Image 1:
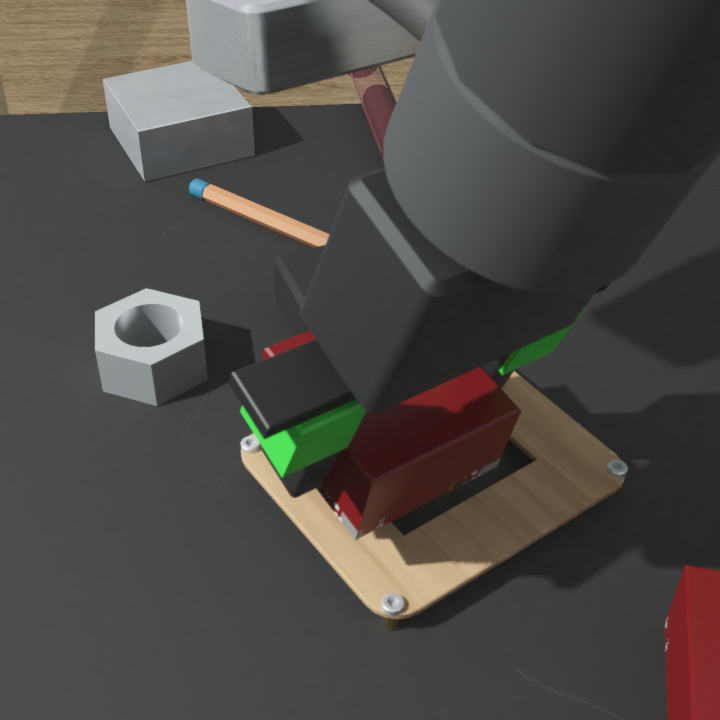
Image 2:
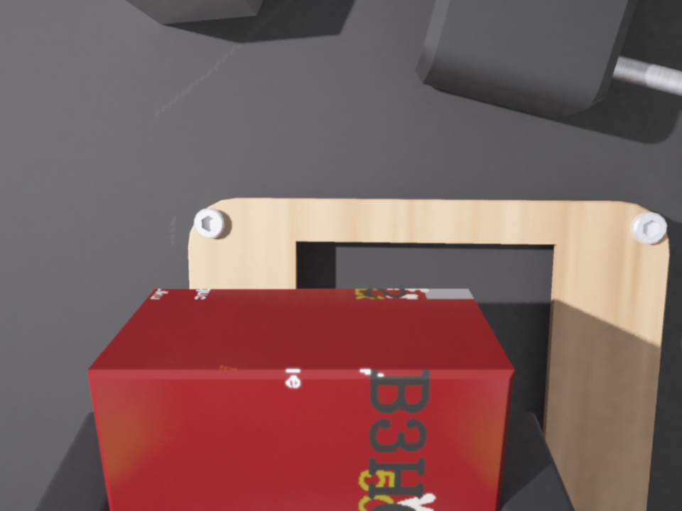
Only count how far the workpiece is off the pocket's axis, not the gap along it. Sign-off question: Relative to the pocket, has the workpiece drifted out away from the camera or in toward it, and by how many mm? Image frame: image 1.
In toward the camera, 17.5 mm
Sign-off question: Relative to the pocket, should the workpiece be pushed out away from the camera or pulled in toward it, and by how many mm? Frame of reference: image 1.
Out away from the camera, 17.5 mm
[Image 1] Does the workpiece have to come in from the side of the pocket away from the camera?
No
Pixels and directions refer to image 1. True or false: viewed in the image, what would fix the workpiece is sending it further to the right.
True
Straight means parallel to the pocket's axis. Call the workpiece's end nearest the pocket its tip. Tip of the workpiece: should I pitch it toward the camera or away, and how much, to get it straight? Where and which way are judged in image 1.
Toward, 6°
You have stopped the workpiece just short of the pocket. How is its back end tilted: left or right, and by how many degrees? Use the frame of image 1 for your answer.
Right, 9°
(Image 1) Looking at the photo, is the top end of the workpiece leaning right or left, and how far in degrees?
Right, 9°
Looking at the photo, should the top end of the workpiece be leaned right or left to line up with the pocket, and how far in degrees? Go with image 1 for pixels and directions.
Left, 9°
